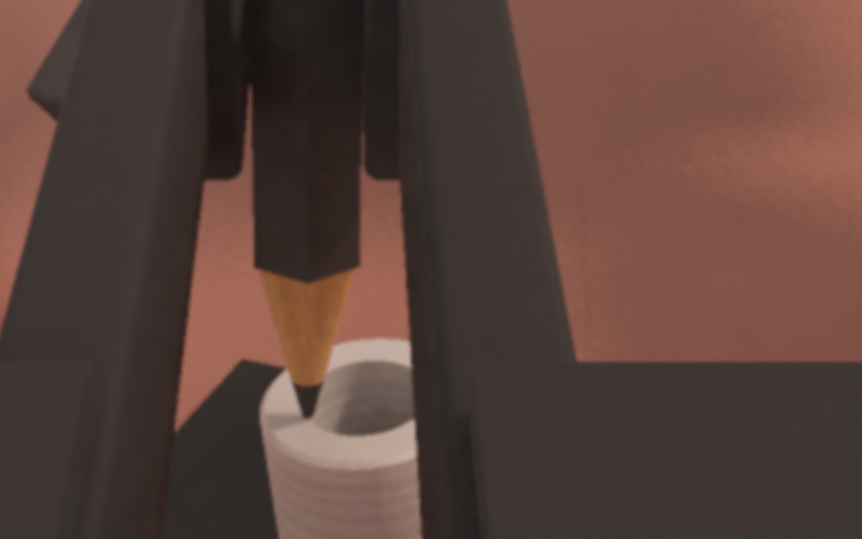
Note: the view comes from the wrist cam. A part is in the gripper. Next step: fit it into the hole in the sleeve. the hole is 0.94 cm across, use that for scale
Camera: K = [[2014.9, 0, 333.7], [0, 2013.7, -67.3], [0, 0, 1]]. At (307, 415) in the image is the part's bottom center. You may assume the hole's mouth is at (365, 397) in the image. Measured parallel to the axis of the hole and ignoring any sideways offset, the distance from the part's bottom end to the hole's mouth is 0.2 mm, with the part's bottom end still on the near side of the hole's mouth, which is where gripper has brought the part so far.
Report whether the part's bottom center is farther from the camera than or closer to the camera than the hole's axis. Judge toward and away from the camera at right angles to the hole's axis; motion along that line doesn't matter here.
Closer
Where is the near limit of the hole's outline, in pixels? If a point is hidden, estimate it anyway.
(372, 435)
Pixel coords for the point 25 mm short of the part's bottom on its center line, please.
(305, 111)
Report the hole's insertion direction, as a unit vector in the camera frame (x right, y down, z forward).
[0.12, 0.92, 0.37]
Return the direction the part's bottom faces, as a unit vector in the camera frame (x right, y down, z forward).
[0.00, 0.92, 0.38]
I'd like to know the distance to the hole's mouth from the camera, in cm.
15.3 cm
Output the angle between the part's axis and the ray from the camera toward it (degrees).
54°
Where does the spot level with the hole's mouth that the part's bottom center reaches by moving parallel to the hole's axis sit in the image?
(308, 417)
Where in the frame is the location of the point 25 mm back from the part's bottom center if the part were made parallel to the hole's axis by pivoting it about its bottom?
(262, 112)
